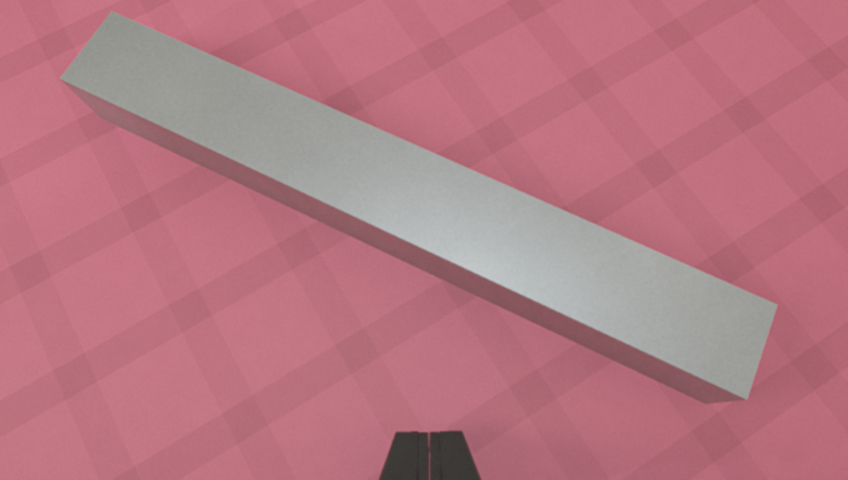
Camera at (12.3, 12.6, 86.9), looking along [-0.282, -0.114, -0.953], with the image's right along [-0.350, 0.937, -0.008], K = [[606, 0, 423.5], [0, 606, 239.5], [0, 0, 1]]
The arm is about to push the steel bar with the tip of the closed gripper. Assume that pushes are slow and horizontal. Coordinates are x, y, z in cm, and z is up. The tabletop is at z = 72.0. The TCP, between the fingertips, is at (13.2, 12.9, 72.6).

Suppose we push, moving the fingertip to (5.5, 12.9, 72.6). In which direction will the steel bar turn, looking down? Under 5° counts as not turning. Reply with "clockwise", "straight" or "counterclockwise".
counterclockwise

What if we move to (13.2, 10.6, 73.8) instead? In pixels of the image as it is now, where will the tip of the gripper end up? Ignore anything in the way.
(321, 438)
